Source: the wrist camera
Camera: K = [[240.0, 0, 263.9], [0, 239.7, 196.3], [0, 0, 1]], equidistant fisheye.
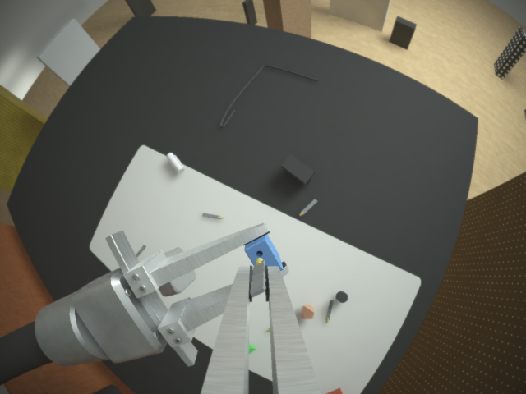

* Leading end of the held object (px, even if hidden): (259, 260)
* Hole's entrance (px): (259, 253)
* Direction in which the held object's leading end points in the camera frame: [0.00, -0.07, 1.00]
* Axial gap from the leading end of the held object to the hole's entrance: 12.0 mm
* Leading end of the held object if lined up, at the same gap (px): (259, 260)
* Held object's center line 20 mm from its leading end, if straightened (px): (260, 275)
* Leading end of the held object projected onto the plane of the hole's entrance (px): (259, 253)
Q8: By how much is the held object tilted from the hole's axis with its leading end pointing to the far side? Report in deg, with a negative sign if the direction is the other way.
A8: 0.1
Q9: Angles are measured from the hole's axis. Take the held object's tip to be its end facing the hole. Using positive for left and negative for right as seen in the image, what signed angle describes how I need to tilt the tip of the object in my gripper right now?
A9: 1.6°
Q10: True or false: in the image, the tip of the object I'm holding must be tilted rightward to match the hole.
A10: False
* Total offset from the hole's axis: 0.0 mm
